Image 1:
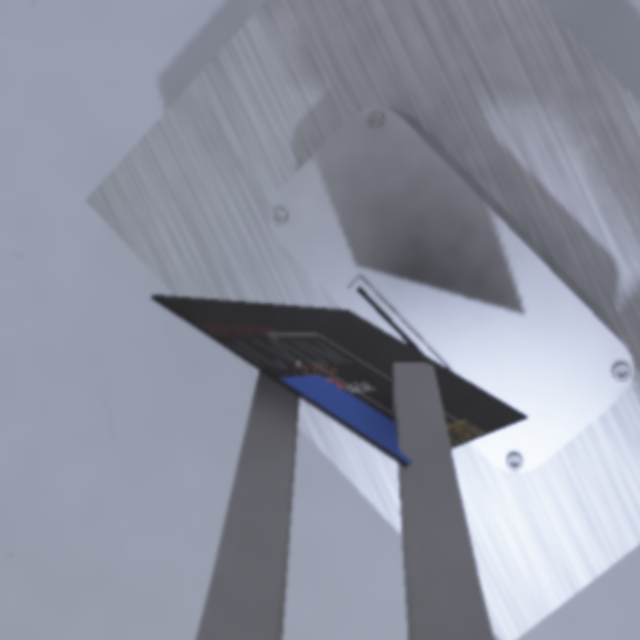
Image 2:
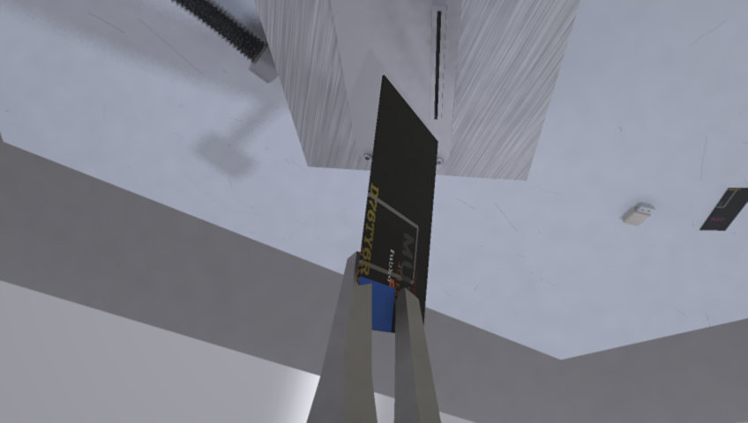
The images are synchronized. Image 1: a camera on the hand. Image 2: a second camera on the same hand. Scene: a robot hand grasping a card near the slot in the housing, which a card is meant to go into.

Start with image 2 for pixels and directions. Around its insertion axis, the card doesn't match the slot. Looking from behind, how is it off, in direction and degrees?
Counter-clockwise by 20°
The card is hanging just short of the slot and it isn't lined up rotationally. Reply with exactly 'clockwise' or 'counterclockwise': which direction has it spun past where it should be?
counterclockwise
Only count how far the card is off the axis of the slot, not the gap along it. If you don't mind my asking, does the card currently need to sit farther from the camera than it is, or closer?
closer
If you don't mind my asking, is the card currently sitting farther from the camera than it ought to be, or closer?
farther
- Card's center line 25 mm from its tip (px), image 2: (408, 169)
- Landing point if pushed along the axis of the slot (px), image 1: (441, 338)
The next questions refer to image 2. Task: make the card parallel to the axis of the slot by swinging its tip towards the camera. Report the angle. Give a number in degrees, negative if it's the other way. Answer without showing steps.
-19
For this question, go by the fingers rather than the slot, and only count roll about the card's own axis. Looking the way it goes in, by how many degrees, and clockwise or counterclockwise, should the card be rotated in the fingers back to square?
It should be rotated 29° counterclockwise back to square.
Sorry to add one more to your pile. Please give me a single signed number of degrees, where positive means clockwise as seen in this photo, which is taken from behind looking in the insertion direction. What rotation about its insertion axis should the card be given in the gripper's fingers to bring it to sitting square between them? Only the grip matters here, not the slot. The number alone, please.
-29
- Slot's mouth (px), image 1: (424, 357)
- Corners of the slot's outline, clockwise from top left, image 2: (436, 12), (441, 12), (437, 118), (434, 118)
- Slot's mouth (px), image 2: (437, 71)
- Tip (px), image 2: (413, 112)
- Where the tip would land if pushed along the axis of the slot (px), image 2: (420, 73)
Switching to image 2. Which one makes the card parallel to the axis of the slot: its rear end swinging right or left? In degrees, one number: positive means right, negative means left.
-3
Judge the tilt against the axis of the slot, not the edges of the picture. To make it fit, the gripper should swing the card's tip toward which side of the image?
Right
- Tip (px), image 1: (433, 361)
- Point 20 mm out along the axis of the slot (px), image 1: (417, 377)
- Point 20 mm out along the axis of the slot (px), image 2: (433, 102)
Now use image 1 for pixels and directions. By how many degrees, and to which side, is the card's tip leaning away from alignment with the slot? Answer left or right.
17 degrees, right
